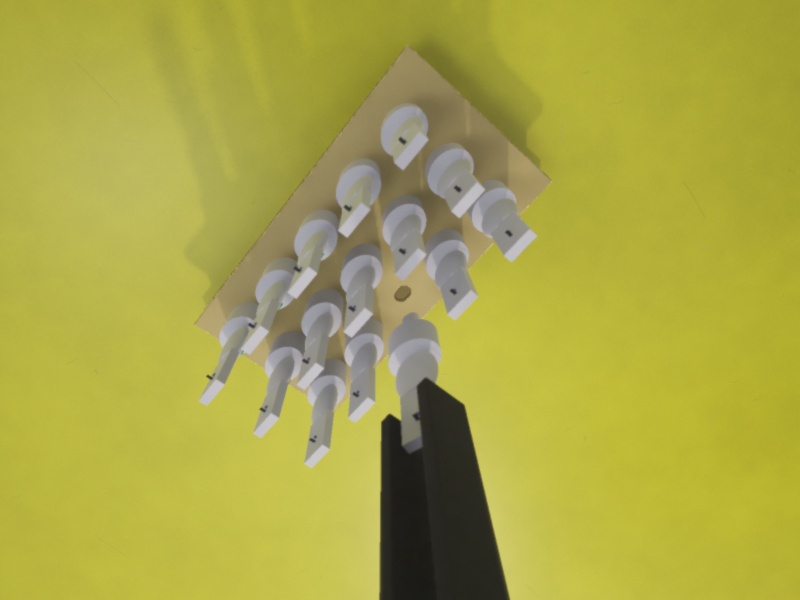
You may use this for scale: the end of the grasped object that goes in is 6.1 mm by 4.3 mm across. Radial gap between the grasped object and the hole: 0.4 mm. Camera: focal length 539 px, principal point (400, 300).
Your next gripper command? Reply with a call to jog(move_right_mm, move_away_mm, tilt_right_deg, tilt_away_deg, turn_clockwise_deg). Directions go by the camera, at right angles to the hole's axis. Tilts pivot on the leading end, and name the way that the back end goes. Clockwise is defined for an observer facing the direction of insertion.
jog(-1.7, 0.5, 1, 0, -17)

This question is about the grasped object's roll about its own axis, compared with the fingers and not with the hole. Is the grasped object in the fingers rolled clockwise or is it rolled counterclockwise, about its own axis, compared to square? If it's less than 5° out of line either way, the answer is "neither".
clockwise

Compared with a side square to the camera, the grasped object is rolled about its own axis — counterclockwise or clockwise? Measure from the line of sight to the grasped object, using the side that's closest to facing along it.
counterclockwise
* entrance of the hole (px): (402, 293)
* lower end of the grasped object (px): (410, 319)
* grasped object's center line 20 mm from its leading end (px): (413, 350)
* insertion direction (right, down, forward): [-0.04, -0.41, 0.91]
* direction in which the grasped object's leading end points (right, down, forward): [-0.03, -0.42, 0.91]
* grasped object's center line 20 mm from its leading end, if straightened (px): (414, 349)
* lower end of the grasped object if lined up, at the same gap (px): (405, 321)
